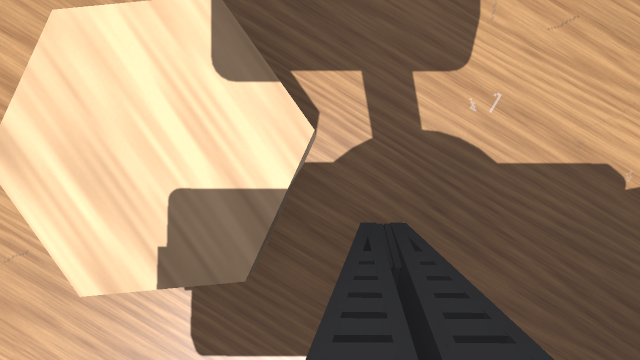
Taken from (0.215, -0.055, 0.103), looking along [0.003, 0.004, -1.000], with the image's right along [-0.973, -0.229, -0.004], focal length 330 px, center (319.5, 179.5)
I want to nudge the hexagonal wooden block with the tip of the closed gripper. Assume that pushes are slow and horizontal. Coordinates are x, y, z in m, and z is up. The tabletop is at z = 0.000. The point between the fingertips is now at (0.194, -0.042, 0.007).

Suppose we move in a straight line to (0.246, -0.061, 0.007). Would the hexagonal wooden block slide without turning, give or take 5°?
No.

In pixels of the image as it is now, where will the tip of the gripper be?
(224, 135)

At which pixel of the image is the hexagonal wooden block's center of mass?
(163, 148)

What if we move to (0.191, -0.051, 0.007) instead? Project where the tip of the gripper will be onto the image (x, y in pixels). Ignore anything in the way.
(400, 211)

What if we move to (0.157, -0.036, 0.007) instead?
(502, 289)

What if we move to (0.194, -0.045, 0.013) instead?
(387, 231)
